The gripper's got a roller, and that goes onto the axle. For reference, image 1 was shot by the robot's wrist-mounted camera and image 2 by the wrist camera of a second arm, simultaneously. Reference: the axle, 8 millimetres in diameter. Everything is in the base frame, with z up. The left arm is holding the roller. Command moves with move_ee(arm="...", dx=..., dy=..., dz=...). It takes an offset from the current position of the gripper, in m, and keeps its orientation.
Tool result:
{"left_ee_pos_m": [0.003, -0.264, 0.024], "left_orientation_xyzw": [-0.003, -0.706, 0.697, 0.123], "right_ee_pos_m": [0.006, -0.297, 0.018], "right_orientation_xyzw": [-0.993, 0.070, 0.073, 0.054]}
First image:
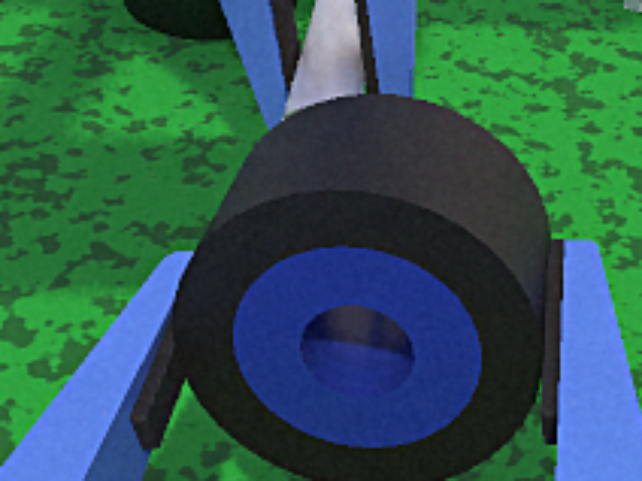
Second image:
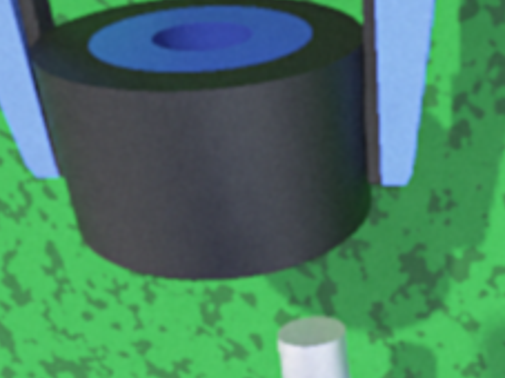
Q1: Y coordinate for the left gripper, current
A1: -0.264
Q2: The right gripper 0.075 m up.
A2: move_ee(arm="right", dx=0.000, dy=0.000, dz=0.075)
